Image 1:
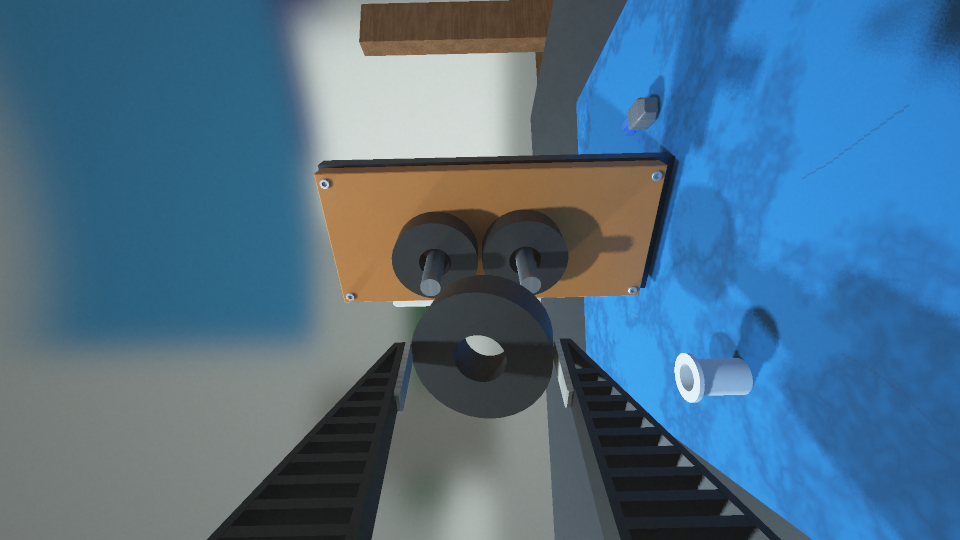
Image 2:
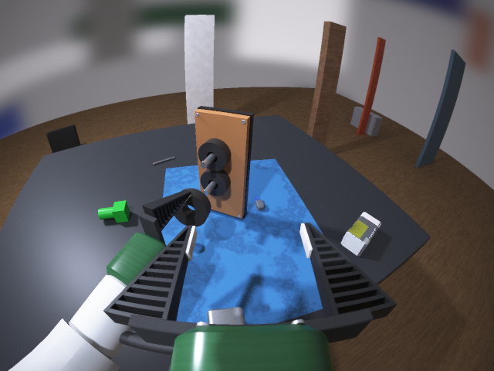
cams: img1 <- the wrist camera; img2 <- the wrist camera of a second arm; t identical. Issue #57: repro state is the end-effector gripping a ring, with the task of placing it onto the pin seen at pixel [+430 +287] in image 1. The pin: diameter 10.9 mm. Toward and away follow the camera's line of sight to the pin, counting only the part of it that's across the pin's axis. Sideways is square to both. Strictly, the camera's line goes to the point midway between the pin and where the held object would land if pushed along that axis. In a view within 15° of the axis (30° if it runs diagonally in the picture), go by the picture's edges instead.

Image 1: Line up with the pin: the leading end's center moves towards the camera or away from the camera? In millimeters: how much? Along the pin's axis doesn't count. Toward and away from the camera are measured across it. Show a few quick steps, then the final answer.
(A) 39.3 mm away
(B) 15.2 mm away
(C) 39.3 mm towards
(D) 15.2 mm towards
Image 1: leading end at [487, 334], pin at [430, 287]
Image 2: leading end at [193, 204], pin at [203, 165]
Let g be the gap along the axis, d the offset away from image 1's camera, and s the offset to the right in image 1
s ≈ 27.8 mm
In image 1 it looks 14.5 mm out along the axis: 0.55 g + 0.83 d - 0.1 s = 14.5
In image 2 it looks 27.9 mm across the axis (down is positive): -0.83 d + 0.55 s = 27.9
Solving: g = 54.3 mm, d = -15.2 mm
Answer: B
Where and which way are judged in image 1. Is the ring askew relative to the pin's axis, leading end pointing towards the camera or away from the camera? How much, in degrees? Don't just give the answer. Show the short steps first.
If it were straight, the ring would be seen about 40° from end-on
It's seen about 30° from end-on
Its rear end leans 40 - 30 = 10° towards the camera, so its leading end points away from the camera
Answer: 10° away
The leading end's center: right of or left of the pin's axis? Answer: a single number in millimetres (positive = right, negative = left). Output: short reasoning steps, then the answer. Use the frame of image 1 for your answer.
Leading end at [487, 334], pin at [430, 287]
Gap along the axis ≈ 54.0 mm
Pushed straight on, it lands at [485, 267]
Its miss has a component of 52.8 px right
Scale that way ≈ 1.9 px/mm
Offset = 52.8 / 1.9 = 27.8 mm
Answer: +27.8
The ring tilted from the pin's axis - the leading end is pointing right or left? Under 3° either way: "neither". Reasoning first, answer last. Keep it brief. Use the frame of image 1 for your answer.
Leading end at [487, 334]
10 mm back along its center line: [483, 347]
If it were straight, that would be at [488, 352]
The difference has a component of 5.4 px left
At about 2.65 px/mm, that's 5.4 / 2.65 = 2.0 mm
Its rear end leans asin(2.0 / 10) = 12° that way, so its leading end points right
Answer: right
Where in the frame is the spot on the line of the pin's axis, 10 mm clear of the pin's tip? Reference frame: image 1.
[428, 298]
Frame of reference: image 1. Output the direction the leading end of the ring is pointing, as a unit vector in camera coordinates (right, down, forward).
[0.18, -0.33, 0.93]
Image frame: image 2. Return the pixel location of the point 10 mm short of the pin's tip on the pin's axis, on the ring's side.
[200, 168]
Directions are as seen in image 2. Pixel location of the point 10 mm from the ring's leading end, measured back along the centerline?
[191, 208]
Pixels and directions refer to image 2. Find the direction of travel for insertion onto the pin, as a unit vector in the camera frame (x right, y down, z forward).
[0.34, -0.55, 0.76]
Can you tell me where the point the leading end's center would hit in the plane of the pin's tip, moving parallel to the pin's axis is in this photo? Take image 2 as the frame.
[211, 183]
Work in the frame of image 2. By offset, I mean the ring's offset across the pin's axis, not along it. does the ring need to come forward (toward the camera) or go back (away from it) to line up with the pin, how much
forward, 16.5 mm
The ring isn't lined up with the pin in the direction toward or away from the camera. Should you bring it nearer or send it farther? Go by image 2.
Nearer
